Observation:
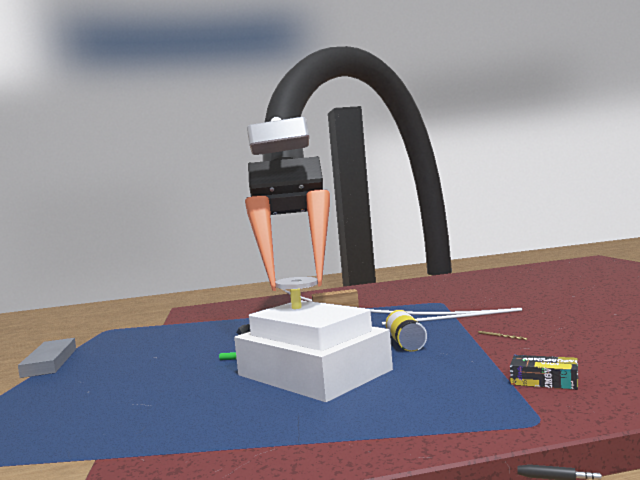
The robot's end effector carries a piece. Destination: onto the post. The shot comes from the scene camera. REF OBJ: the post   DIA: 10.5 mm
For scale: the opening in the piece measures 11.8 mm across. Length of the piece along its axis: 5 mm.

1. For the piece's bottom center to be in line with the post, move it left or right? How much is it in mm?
Left, 2.3 mm
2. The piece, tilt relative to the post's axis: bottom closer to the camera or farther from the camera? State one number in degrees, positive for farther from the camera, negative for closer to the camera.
0
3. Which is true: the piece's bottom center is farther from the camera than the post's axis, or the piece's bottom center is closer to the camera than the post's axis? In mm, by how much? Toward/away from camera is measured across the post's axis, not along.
Unclear from this view: somewhere between 10.0 mm closer and 14.0 mm farther. I'd look again from closer, or from another side.
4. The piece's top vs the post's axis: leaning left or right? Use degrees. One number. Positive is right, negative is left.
2
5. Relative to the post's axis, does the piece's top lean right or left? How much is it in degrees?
Right, 2°
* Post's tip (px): (294, 289)
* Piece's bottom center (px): (296, 284)
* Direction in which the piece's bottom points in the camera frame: [0.06, 0.99, 0.09]
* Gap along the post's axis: 4.7 mm
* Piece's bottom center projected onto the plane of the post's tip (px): (297, 289)
